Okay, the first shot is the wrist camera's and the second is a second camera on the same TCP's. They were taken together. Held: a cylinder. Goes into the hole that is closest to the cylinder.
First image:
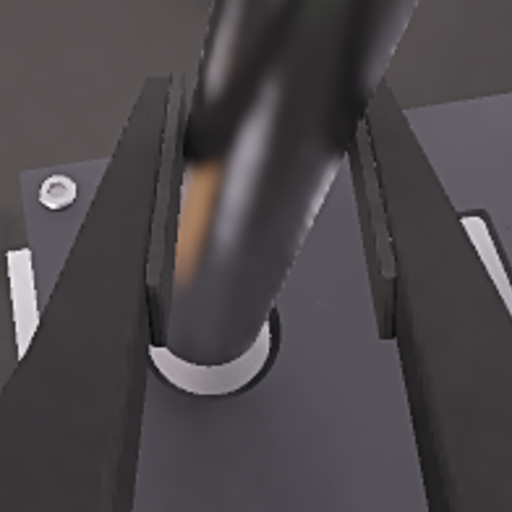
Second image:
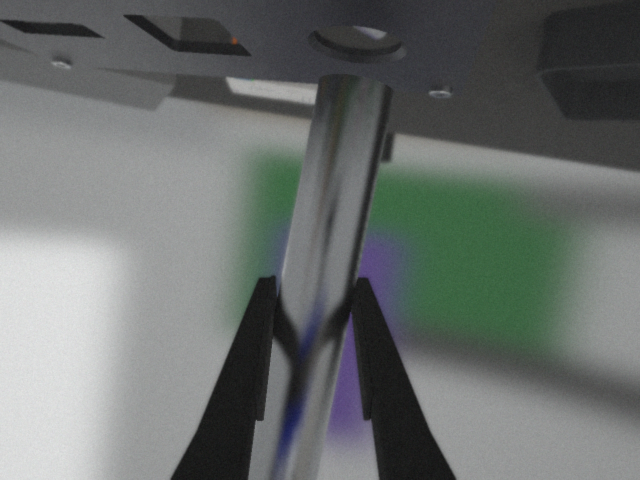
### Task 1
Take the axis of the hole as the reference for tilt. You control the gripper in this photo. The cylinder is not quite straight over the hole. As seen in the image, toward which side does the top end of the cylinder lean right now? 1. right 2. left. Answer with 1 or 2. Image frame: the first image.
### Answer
1

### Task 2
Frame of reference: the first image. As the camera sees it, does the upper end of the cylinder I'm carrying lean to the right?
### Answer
Yes

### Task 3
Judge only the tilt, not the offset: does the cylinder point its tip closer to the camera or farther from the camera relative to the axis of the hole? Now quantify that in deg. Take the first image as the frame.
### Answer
farther, 1°

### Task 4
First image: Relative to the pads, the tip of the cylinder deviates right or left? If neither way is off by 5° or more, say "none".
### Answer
left
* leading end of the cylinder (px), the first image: [207, 308]
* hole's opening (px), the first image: [209, 328]
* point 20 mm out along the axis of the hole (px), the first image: [220, 272]
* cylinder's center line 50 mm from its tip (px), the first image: [268, 127]
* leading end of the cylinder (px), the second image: [356, 87]
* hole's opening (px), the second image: [357, 46]
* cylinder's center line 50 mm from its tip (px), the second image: [311, 314]
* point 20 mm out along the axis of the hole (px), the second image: [344, 141]
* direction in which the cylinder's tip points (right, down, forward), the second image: [0.19, -0.98, -0.06]
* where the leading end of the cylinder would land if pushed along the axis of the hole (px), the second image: [362, 46]
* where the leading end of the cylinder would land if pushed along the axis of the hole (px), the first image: [203, 331]
